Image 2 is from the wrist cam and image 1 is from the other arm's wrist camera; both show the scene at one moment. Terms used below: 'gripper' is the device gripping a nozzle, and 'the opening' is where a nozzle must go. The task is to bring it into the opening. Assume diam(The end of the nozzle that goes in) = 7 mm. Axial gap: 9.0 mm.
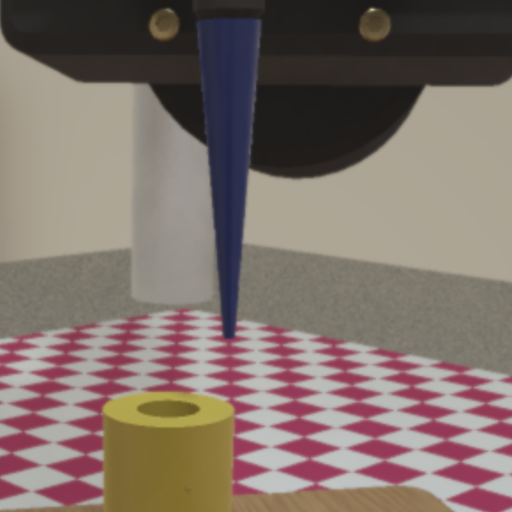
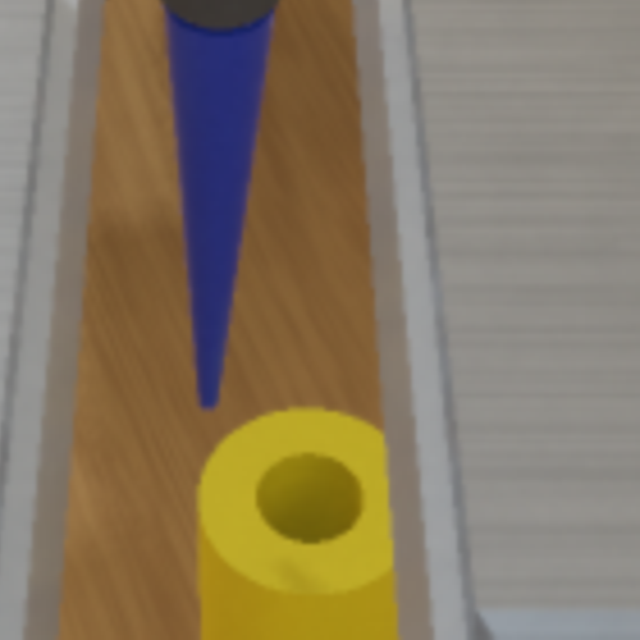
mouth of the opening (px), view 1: x=168, y=408
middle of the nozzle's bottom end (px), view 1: x=229, y=337
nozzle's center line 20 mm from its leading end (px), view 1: x=229, y=161
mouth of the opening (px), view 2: x=310, y=497
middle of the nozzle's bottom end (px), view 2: x=208, y=401
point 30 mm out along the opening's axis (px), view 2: x=316, y=164
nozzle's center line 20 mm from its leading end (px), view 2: x=214, y=181
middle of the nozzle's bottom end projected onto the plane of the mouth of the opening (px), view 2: x=209, y=495
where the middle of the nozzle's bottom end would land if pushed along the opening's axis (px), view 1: x=227, y=412
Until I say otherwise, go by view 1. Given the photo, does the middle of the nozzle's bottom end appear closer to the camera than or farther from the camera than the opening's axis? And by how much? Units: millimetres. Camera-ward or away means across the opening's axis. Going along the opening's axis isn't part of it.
1 mm closer
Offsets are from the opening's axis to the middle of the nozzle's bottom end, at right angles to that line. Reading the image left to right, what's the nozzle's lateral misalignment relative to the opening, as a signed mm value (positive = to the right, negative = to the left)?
+7 mm
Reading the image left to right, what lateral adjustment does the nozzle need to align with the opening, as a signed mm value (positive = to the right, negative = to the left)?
-7 mm
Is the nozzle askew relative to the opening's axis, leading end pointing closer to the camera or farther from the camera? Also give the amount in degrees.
2° closer
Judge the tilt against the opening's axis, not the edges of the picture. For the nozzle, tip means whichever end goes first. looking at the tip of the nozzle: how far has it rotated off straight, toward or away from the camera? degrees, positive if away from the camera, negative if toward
-2°
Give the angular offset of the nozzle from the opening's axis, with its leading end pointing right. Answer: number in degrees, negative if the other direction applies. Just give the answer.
+1
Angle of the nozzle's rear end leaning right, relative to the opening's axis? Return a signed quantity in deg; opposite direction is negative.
-1
